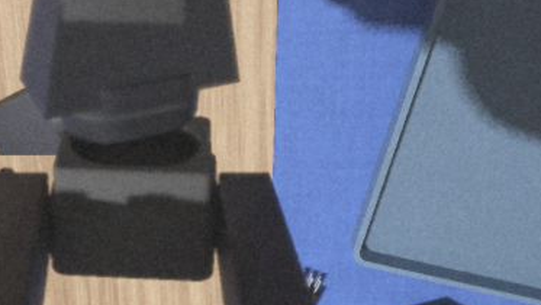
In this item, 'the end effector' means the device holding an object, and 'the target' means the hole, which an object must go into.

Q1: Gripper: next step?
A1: Roll the object 26.5° clockwise, as seen from its tail end. Shift the object 1.0 mm right and 9.6 mm farther from the camera. Then guide it straight in.
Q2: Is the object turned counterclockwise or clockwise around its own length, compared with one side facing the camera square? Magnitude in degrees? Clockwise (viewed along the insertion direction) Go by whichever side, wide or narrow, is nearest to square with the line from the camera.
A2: 23.0° counterclockwise
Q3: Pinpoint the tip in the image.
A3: (129,114)
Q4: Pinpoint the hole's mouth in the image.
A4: (135,141)
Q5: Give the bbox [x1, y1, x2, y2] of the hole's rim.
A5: [70, 117, 199, 166]
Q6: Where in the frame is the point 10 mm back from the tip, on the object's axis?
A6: (130,57)
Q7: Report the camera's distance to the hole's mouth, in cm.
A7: 13.7 cm
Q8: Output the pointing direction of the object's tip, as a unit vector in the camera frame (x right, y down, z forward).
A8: [-0.02, 0.83, 0.55]
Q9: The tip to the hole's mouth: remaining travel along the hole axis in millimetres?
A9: 11.4 mm
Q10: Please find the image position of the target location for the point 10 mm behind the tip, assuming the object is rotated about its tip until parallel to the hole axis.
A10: (128,57)
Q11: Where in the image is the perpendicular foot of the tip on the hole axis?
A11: (135,84)
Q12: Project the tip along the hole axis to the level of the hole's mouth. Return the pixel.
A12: (129,173)
